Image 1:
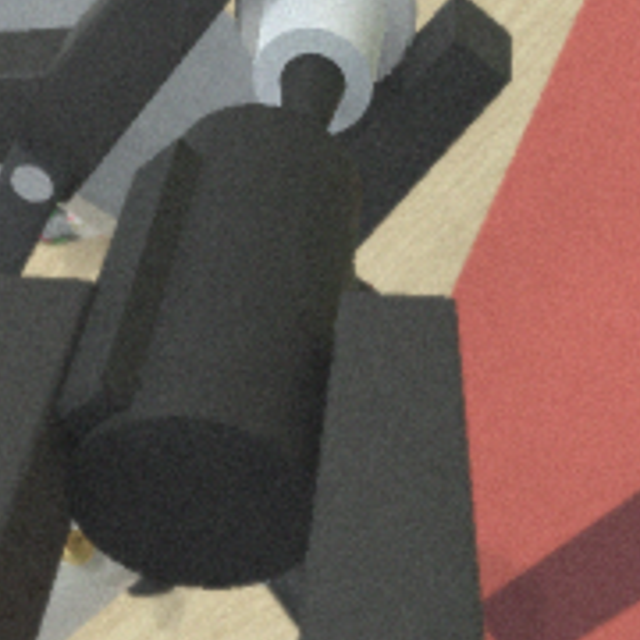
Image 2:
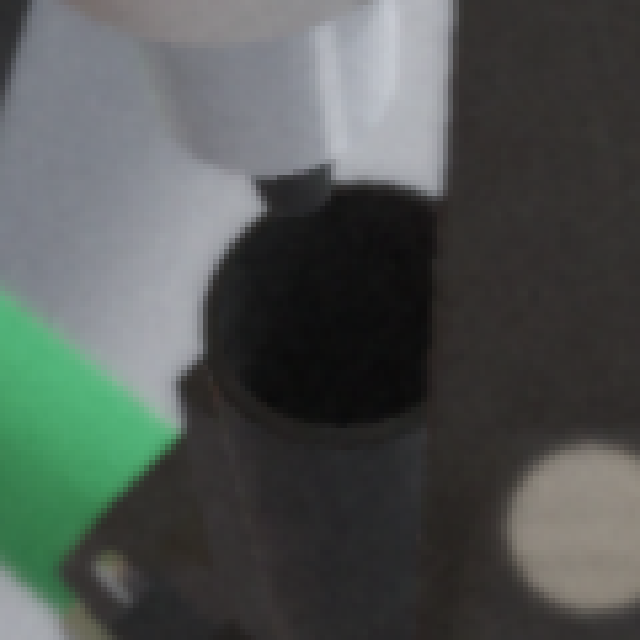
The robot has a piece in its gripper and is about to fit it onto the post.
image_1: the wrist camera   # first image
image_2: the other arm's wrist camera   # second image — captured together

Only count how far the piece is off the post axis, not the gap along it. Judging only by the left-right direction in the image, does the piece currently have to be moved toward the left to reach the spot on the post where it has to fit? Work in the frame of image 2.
Yes
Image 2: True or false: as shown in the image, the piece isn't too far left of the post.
True
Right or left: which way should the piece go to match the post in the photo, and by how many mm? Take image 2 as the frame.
Left, 2 mm
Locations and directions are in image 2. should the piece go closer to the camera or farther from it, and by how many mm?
farther from the camera, 1 mm
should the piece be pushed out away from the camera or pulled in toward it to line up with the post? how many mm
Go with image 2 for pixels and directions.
pushed out away from the camera, 1 mm
